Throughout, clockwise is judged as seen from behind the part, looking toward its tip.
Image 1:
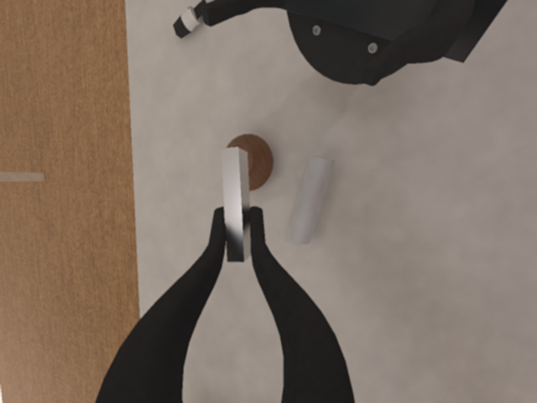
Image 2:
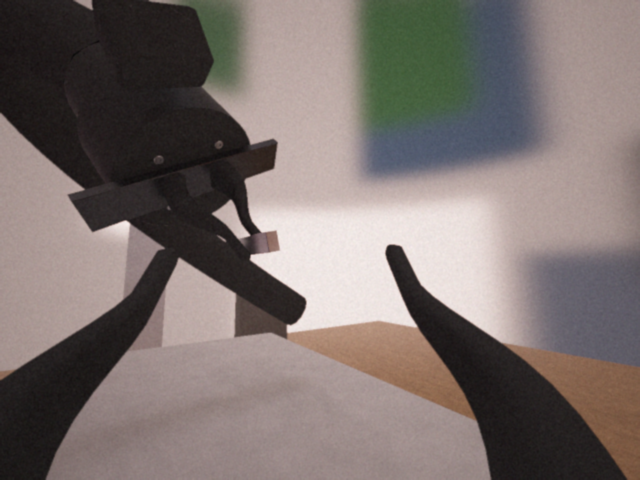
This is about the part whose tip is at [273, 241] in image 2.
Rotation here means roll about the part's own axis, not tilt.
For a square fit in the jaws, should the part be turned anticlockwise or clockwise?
clockwise
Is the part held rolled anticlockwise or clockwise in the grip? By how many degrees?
anticlockwise, 17°
